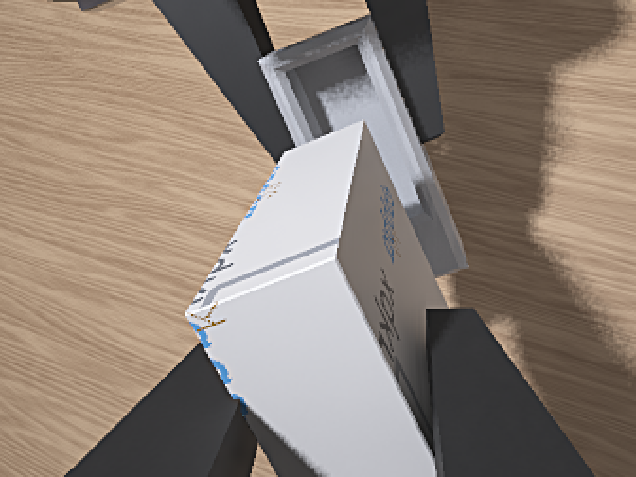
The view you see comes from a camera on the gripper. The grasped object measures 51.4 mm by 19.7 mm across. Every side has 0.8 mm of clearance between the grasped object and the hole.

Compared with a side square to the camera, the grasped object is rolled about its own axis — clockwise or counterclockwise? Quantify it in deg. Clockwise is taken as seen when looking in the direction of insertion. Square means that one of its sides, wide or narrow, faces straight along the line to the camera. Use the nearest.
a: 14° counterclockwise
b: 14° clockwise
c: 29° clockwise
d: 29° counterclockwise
d
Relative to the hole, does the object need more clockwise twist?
Yes.
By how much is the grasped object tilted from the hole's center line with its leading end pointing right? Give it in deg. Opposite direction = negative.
0
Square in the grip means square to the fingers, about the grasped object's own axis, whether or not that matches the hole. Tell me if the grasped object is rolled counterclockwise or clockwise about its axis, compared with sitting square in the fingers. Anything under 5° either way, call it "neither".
counterclockwise
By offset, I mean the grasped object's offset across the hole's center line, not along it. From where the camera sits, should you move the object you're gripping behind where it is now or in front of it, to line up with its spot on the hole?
In front
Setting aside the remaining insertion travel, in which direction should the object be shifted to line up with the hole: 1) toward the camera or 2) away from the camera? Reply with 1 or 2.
1
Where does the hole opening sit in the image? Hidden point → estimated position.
[356, 146]
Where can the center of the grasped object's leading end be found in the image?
[369, 231]
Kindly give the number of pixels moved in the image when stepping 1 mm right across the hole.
3.6
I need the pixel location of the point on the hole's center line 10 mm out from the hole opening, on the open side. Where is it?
[353, 158]
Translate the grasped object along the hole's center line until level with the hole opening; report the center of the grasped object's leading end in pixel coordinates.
[374, 186]
